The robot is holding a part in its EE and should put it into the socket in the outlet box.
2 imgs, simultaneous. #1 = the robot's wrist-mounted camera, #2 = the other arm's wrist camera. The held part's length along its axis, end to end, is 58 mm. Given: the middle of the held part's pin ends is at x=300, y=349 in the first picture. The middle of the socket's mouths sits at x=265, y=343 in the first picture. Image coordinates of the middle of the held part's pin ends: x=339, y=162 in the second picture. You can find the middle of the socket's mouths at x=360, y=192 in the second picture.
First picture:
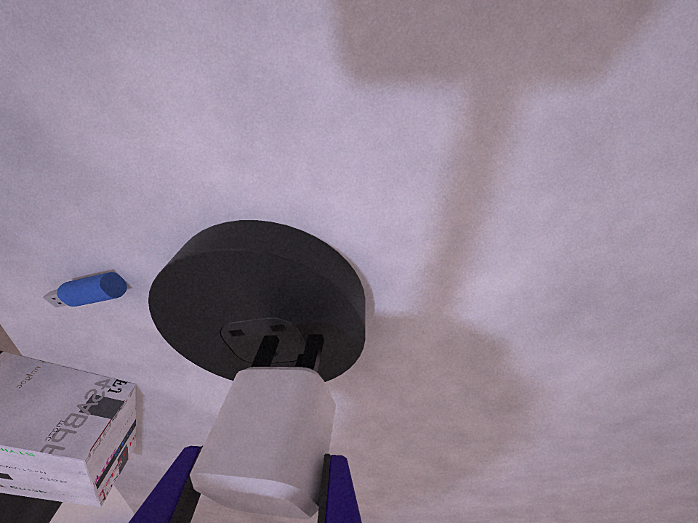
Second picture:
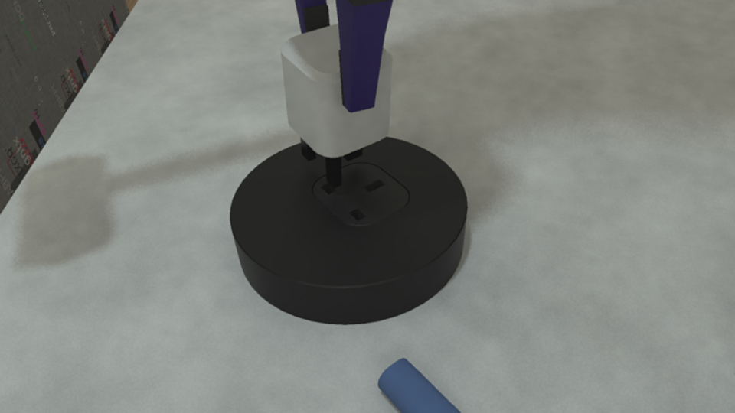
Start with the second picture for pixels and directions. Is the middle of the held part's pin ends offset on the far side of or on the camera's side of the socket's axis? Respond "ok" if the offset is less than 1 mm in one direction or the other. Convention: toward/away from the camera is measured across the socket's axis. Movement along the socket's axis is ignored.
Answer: far side

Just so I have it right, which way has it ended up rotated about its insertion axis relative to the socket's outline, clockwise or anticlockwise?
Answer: Clockwise

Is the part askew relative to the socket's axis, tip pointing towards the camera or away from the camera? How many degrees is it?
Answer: away, 4 deg

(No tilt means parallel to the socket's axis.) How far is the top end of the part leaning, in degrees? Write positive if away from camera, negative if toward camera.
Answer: -4°

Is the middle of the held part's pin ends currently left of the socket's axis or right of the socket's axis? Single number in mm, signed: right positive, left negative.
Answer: -8.7

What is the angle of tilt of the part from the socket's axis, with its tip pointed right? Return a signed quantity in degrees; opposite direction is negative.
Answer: -2

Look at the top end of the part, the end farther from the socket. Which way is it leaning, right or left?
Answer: Right
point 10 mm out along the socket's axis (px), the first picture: x=259, y=360
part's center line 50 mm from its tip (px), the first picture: x=262, y=475
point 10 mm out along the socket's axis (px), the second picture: x=359, y=173
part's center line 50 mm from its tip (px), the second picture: x=336, y=64
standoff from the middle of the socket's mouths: 4.4 mm
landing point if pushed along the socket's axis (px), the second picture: x=339, y=170
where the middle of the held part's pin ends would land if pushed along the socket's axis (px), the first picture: x=302, y=341
